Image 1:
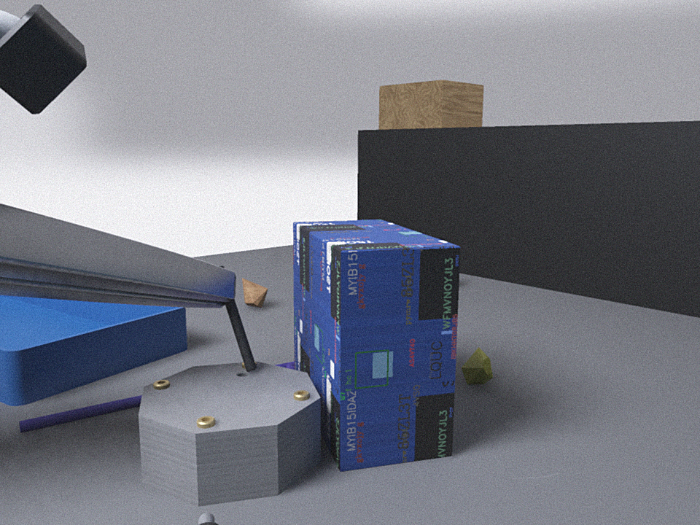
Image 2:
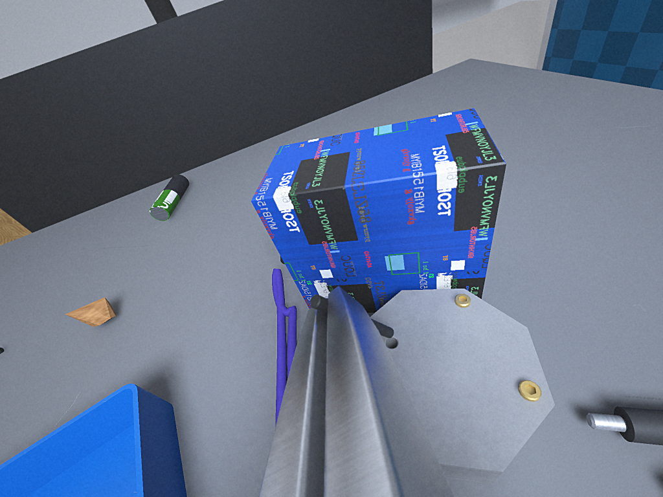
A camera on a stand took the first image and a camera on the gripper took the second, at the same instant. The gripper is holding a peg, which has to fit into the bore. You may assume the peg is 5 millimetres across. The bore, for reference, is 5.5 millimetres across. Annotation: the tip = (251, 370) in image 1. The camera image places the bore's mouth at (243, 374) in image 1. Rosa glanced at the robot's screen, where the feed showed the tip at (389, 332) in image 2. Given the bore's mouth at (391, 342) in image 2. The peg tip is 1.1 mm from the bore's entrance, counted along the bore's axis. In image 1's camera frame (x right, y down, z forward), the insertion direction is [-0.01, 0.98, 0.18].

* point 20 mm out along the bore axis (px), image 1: (242, 332)
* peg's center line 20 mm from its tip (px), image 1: (238, 329)
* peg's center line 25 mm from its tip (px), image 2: (358, 319)
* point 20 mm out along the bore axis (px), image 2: (386, 319)
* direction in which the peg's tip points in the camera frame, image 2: [0.64, 0.41, 0.65]
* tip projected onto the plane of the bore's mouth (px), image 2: (389, 334)
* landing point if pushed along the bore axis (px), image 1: (251, 372)
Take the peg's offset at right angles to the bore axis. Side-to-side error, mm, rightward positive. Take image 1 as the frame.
4.0 mm
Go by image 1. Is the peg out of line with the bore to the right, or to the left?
right
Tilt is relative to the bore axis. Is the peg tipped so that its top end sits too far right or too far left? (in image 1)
left
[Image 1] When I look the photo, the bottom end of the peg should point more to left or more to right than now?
left
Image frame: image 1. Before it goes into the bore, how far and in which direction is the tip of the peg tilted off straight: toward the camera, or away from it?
23.4° toward the camera
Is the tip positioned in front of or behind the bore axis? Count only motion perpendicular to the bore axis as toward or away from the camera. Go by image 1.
behind
